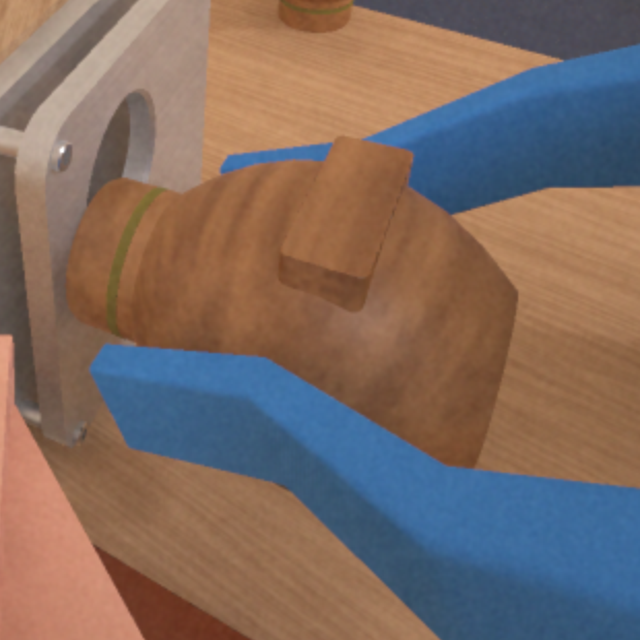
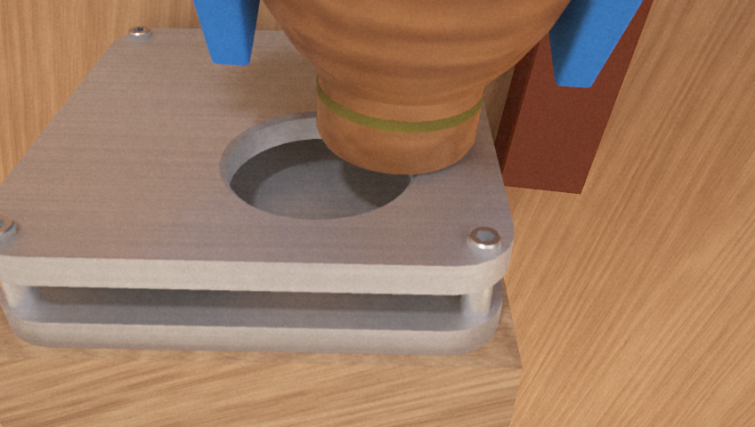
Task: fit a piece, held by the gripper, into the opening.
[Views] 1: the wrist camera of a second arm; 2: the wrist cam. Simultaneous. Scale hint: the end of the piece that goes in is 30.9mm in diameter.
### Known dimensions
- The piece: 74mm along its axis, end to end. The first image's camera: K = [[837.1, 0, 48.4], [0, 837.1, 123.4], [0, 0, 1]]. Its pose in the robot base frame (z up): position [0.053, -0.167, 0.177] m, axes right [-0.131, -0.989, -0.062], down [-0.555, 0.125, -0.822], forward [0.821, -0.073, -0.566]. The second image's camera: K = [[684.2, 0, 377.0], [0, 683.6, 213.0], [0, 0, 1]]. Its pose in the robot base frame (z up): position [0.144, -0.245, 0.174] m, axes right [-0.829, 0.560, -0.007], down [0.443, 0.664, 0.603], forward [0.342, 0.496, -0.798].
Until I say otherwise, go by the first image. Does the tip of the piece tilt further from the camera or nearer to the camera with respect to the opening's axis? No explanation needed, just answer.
further
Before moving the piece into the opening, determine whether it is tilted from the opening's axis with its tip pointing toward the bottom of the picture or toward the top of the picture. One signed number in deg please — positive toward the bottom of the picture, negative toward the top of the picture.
-1
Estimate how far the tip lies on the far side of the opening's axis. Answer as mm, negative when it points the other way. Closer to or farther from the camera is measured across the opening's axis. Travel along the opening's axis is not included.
-3.8
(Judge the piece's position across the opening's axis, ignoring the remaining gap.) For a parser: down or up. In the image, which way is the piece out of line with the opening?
down
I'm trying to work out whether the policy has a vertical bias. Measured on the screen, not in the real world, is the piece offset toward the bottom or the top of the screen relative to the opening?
Bottom
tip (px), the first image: (100, 248)
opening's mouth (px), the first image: (123, 172)
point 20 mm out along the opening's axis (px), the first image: (214, 196)
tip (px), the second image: (395, 131)
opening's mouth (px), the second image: (320, 159)
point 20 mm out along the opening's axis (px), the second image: (317, 58)
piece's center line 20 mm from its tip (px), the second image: (405, 34)
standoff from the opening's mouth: 0.8 mm
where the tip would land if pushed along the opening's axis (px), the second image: (395, 135)
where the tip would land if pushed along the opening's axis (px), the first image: (96, 246)
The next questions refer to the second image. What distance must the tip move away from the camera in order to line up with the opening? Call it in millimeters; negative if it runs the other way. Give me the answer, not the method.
-9.0
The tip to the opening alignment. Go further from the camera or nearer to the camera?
nearer
